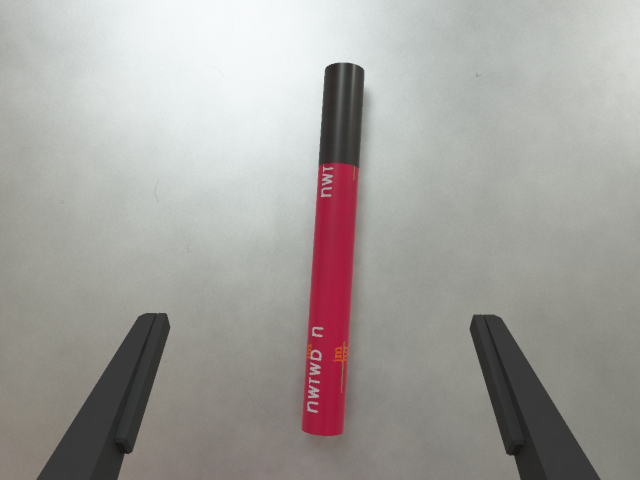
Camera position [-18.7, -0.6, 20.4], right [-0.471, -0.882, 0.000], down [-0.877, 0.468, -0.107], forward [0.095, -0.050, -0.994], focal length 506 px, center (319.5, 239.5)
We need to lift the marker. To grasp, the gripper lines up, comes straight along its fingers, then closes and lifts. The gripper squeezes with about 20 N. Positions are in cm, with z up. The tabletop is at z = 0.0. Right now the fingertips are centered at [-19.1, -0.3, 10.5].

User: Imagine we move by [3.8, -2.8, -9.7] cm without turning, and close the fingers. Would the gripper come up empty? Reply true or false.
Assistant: false
